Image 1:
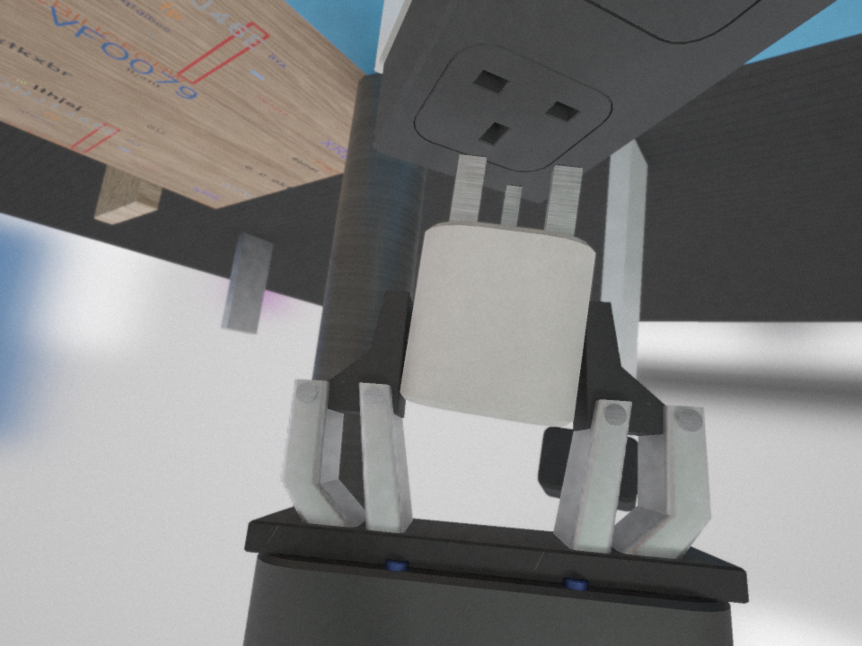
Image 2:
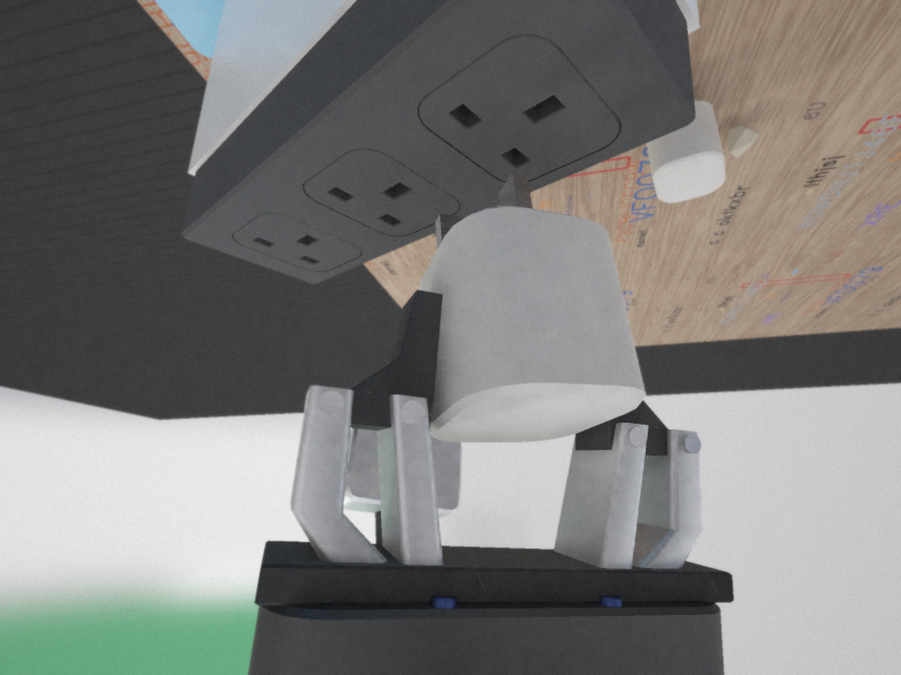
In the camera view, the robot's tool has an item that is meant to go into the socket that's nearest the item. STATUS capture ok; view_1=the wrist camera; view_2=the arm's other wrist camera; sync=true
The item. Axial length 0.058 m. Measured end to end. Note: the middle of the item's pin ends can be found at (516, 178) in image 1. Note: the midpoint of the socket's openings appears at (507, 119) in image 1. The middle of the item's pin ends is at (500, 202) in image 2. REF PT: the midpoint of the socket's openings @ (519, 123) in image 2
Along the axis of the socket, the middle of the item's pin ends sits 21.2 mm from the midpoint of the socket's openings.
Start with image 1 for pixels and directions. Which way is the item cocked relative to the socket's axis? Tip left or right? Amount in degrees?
5° right
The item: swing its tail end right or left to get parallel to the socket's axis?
right
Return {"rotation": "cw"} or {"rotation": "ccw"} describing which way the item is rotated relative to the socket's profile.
{"rotation": "ccw"}
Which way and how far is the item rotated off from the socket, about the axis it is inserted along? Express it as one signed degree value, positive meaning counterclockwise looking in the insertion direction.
+27°
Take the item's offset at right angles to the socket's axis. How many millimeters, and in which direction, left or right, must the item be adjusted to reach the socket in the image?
3.0 mm, left
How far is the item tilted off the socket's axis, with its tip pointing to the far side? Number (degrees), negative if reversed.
-9
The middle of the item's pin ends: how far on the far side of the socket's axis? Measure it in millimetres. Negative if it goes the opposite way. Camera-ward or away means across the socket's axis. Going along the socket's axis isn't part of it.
-5.0
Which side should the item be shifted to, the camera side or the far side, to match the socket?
The far side, 5.0 mm.
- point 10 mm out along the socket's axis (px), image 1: (506, 151)
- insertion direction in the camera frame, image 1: [0.09, -0.97, 0.24]
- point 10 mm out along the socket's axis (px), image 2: (518, 156)
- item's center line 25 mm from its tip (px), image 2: (510, 286)
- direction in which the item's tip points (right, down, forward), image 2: [-0.07, -0.92, 0.39]
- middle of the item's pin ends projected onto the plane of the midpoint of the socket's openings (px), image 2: (502, 133)
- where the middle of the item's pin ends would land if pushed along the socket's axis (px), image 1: (519, 107)
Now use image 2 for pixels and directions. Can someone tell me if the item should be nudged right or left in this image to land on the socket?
It should be nudged right.
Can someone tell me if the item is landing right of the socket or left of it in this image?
It's landing left of it.
